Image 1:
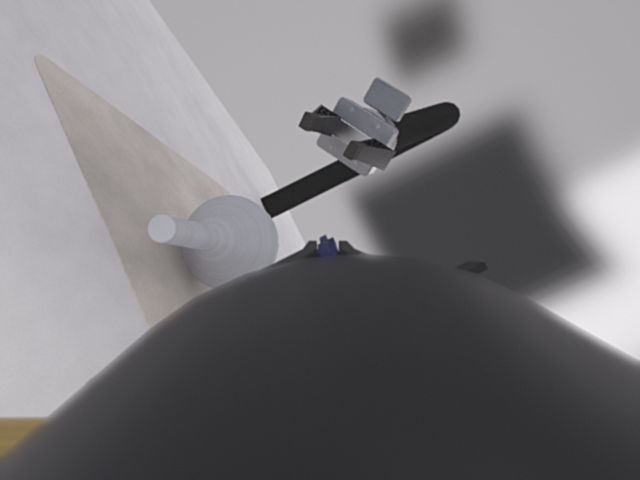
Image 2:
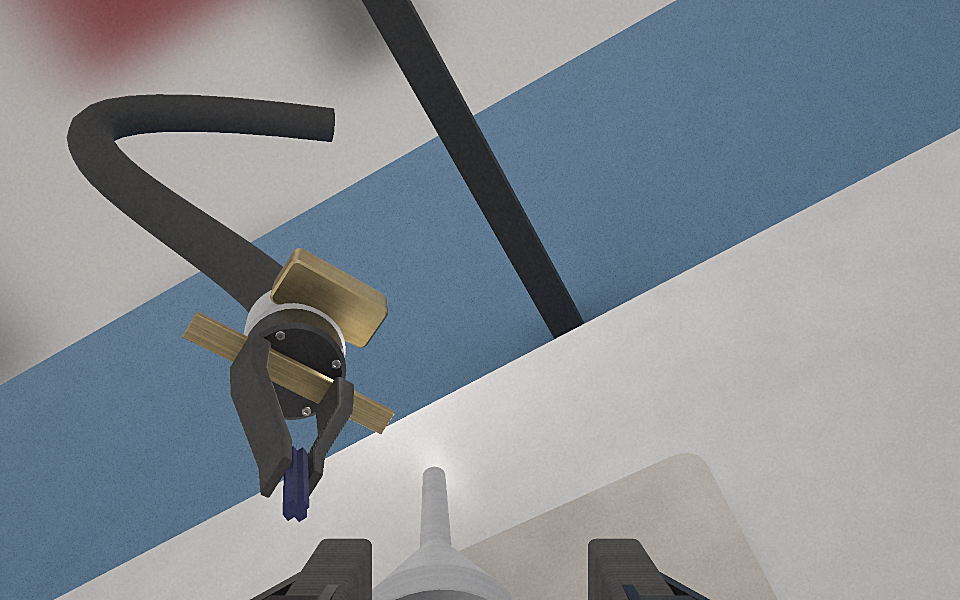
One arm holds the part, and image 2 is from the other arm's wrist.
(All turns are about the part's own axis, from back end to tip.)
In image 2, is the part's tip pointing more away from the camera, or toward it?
Toward
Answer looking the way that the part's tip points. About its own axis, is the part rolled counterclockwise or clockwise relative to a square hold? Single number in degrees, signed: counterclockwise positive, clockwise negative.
+27
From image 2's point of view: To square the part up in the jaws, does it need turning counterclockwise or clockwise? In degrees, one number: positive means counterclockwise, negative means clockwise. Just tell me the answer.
+27
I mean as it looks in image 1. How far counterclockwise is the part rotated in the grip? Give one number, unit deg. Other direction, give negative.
+27
